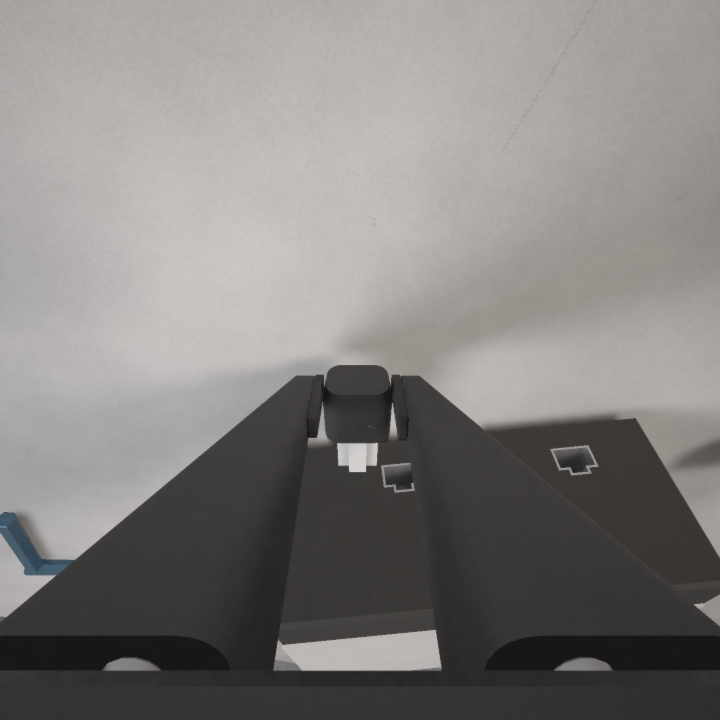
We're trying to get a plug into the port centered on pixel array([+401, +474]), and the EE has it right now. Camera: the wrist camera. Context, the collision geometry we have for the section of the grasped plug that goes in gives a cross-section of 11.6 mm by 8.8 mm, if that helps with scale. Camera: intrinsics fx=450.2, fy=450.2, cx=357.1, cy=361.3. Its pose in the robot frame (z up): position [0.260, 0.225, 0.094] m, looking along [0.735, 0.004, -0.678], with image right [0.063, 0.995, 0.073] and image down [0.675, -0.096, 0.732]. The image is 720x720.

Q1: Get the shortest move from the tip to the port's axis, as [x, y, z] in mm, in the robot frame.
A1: [0.0, 14.3, -2.1]
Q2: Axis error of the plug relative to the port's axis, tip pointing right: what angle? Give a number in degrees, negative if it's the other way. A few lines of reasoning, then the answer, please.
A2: Tip at (357, 456)
30 mm back along its center line: (357, 391)
If it were straight, that would be at (350, 397)
The difference has a component of 7.2 px right
At about 3.79 px/mm, that's 7.2 / 3.79 = 1.9 mm
Its tail end leans asin(1.9 / 30) = 4° that way, so its tip points left
Answer: -4
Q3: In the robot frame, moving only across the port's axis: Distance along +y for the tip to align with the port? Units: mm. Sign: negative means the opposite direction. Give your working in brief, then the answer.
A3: Move right ≈ 14.2 mm, along [0.00, 1.00, 0.06]
Move farther from the camera ≈ 3.0 mm, along [0.00, 0.06, -1.00]
y: 14.2 × 1.0 + 3.0 × 0.06 = 14.4 mm
Answer: 14.4
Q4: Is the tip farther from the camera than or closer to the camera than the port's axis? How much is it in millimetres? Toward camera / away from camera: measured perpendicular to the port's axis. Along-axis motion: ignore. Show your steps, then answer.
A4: Tip at (357, 456), port at (401, 474)
Gap along the axis ≈ 17.9 mm
Pushed straight in, it lands at (360, 484)
Its miss has a component of 8.1 px closer to the camera
Scale that way ≈ 2.67 px/mm
Offset = 8.1 / 2.67 = 3.0 mm
Answer: Closer, 3.0 mm
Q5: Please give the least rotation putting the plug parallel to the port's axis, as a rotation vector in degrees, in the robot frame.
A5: [0, 3, 4]
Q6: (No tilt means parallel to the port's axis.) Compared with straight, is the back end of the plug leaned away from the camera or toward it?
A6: Away from the camera
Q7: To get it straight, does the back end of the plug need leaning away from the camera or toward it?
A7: Toward the camera
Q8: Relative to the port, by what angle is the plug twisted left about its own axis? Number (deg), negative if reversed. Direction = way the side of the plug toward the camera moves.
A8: 4
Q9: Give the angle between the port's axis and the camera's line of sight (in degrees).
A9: 28°
